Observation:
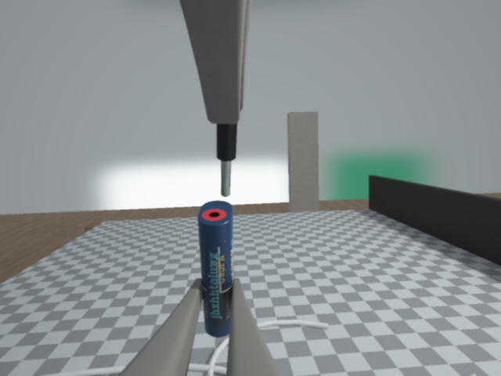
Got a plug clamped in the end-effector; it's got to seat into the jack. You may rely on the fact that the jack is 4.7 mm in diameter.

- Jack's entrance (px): [214, 214]
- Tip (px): [225, 195]
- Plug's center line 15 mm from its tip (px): [226, 163]
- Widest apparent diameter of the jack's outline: 11 px
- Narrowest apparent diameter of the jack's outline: 5 px
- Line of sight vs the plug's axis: 52°
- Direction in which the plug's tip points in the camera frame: [-0.05, 0.83, 0.56]
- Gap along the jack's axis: 9.1 mm
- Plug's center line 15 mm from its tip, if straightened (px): [224, 159]
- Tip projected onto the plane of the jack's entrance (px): [226, 215]

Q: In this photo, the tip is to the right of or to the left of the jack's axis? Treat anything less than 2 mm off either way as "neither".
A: Right

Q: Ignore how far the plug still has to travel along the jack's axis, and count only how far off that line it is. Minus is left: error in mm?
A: 4.8 mm

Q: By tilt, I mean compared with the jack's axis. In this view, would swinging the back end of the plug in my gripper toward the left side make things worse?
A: No

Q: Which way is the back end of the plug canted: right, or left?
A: It's canted right.

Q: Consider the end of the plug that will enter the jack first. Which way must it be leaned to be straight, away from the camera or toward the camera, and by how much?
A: Toward the camera, 13°

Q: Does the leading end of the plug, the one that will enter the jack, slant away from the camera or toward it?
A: away
